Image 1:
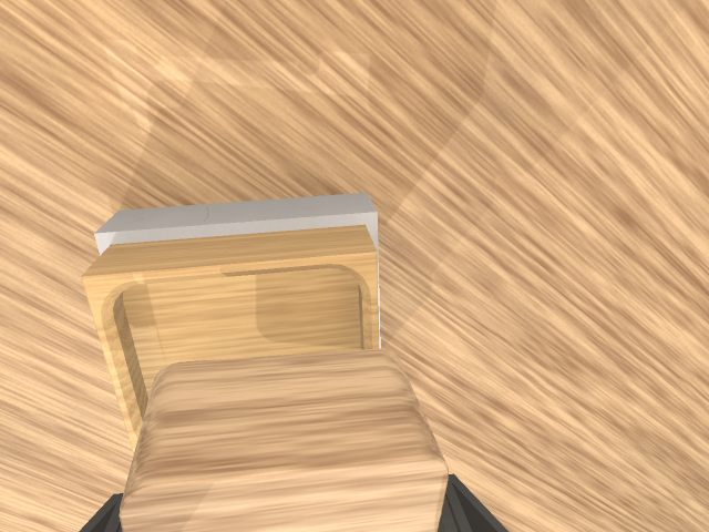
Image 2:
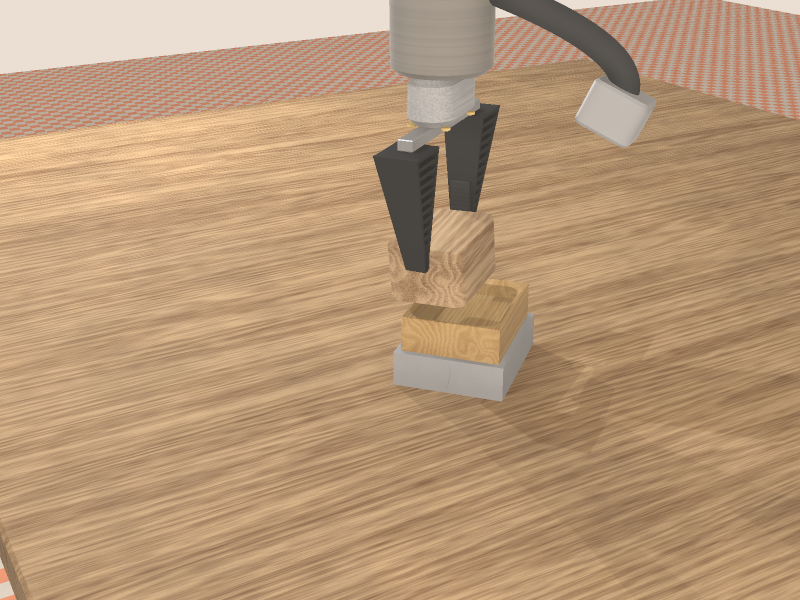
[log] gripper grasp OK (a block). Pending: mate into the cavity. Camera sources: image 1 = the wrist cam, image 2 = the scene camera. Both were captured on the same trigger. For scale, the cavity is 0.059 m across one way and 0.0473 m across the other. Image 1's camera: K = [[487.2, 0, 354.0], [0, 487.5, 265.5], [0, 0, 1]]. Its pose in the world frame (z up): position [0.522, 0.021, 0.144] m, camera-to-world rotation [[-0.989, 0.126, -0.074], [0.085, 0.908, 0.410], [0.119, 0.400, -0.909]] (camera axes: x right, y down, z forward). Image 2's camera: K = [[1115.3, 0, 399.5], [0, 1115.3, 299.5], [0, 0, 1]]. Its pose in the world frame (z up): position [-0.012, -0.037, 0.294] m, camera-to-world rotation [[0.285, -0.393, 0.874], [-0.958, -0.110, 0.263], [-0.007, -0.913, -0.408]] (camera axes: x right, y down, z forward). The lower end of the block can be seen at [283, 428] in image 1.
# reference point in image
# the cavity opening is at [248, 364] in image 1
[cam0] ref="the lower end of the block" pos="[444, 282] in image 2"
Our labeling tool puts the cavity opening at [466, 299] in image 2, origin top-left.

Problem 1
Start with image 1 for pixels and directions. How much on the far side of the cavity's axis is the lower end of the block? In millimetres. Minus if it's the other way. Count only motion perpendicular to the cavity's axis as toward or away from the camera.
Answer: 9

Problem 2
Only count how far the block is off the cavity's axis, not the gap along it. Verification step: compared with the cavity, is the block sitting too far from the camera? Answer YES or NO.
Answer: YES

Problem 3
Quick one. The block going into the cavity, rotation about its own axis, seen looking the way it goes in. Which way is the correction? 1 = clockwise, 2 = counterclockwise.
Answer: 2

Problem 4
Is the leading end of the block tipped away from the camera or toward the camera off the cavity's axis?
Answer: toward

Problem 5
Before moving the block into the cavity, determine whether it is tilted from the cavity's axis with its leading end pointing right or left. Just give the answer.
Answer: left

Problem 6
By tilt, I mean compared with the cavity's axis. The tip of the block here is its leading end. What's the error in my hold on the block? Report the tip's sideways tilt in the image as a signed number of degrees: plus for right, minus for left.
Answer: -4.5°
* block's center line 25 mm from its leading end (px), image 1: [291, 522]
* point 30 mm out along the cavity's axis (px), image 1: [236, 455]
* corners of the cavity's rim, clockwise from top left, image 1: [102, 291], [361, 268], [367, 425], [147, 450]
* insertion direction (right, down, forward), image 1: [-0.12, -0.40, 0.91]
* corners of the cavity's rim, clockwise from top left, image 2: [442, 275], [520, 284], [494, 326], [409, 315]
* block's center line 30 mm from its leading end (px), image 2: [441, 232]
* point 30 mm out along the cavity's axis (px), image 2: [467, 249]
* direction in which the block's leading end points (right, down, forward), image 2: [0.08, 0.89, 0.45]
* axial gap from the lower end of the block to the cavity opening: 12 mm
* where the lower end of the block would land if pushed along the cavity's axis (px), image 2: [444, 302]
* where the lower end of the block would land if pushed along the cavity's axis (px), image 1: [284, 395]
